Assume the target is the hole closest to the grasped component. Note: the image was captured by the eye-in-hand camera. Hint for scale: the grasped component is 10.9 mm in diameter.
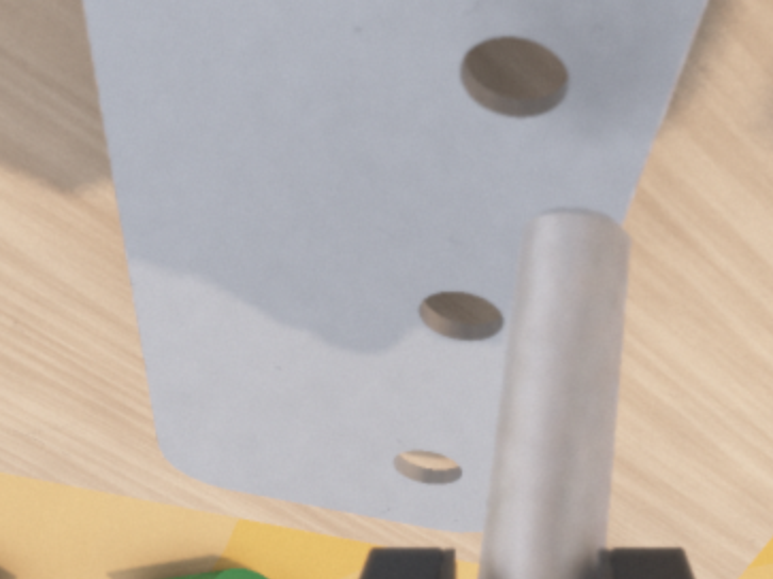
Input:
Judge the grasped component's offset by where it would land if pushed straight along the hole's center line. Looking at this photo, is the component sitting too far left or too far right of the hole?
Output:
It's sitting too far right.

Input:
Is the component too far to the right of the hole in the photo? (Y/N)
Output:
Y

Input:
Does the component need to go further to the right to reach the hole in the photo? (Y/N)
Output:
N

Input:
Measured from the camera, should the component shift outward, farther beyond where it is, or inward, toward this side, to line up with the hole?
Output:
Inward

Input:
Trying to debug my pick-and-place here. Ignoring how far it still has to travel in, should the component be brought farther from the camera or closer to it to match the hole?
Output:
Closer

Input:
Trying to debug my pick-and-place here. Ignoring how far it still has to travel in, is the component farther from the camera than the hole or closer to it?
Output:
Farther

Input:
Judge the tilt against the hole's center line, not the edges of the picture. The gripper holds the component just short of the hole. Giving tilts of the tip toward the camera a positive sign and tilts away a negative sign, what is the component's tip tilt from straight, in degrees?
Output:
+15°

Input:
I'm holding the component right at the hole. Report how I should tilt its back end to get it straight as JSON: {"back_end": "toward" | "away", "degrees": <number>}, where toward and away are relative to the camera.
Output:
{"back_end": "toward", "degrees": 15}

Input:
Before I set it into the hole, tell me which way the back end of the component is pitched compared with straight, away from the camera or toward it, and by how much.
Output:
Away from the camera by 15°

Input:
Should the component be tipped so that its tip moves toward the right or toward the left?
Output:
Its tip should move toward the right.
